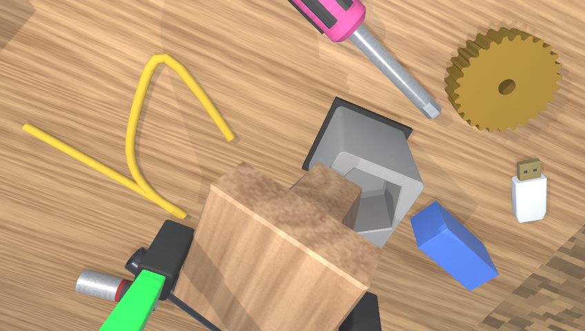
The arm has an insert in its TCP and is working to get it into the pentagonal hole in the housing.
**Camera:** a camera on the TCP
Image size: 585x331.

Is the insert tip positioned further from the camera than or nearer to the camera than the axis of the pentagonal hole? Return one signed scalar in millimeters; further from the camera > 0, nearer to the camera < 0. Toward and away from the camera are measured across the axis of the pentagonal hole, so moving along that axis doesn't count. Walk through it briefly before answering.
Tip at (325, 200), pentagonal hole at (361, 205)
Gap along the axis ≈ 6.7 mm
Pushed straight in, it lands at (326, 192)
Its miss has a component of 14.3 px nearer to the camera
Scale that way ≈ 1.67 px/mm
Offset = 14.3 / 1.67 = 8.6 mm
Final answer: -8.6

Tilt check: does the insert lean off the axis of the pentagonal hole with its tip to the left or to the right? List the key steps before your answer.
Tip at (325, 200)
50 mm back along its center line: (280, 259)
If it were straight, that would be at (324, 278)
The difference has a component of 42.9 px to the left
At about 2.72 px/mm, that's 42.9 / 2.72 = 15.8 mm
Its tail end leans asin(15.8 / 50) = 18° that way, so its tip points to the right
Final answer: Right

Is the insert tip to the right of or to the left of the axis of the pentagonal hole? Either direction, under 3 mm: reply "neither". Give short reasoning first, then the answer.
Tip at (325, 200), pentagonal hole at (361, 205)
Gap along the axis ≈ 6.7 mm
Pushed straight in, it lands at (326, 192)
Its miss has a component of 34.6 px to the left
Scale that way ≈ 2.04 px/mm
Offset = 34.6 / 2.04 = 17.0 mm
Final answer: Left

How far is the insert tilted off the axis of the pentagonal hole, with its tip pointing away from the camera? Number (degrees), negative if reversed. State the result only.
8

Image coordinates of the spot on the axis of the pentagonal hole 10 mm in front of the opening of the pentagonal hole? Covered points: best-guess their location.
(362, 217)
